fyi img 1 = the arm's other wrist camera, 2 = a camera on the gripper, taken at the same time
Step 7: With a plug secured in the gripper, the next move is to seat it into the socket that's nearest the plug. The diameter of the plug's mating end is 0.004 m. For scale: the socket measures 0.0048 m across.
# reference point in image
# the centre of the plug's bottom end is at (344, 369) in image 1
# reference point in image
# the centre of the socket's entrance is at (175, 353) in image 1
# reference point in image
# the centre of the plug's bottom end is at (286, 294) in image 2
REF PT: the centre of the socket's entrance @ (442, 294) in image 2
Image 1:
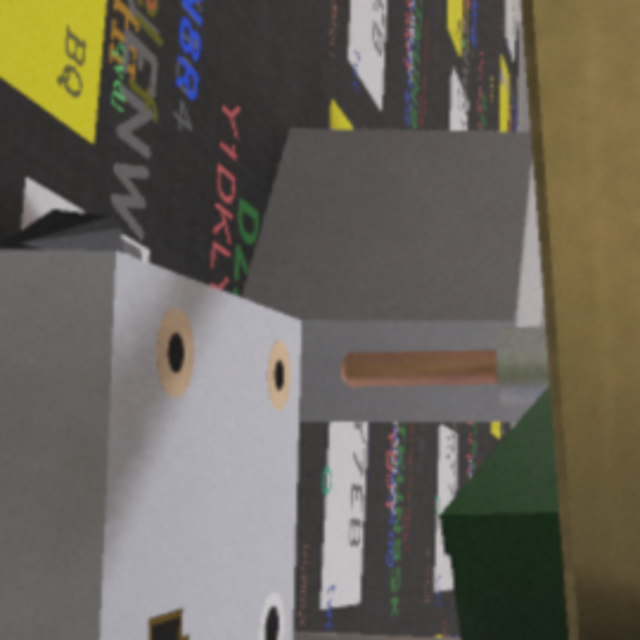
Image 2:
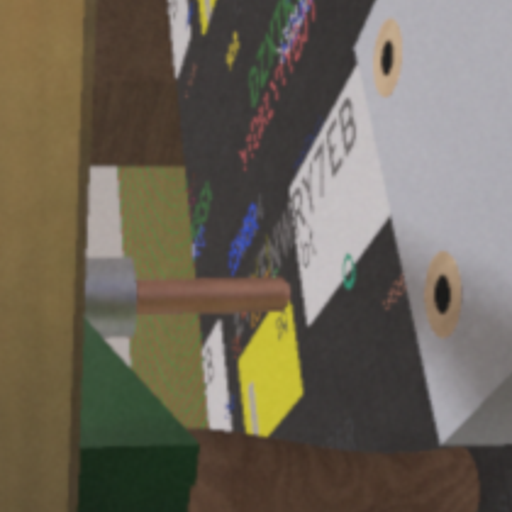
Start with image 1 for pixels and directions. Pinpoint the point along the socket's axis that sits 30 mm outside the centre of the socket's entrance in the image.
(441, 353)

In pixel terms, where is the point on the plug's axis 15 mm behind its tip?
(476, 367)

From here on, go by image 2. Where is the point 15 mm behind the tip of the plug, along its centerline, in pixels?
(156, 296)

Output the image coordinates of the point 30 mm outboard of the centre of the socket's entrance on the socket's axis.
(190, 294)

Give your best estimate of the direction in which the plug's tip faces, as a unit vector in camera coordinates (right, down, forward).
[1.00, -0.02, 0.05]

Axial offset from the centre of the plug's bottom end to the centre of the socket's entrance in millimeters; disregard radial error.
19 mm

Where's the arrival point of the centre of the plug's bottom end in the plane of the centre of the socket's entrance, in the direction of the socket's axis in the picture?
(450, 294)

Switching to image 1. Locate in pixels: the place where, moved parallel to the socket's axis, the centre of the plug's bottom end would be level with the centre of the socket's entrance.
(171, 369)

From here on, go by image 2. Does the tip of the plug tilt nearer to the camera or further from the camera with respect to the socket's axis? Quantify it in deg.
1 degree nearer

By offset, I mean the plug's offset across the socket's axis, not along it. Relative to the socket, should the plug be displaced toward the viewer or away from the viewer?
Away from the viewer

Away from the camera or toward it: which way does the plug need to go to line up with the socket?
away

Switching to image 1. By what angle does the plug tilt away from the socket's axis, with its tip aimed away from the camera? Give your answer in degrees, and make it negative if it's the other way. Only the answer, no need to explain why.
0
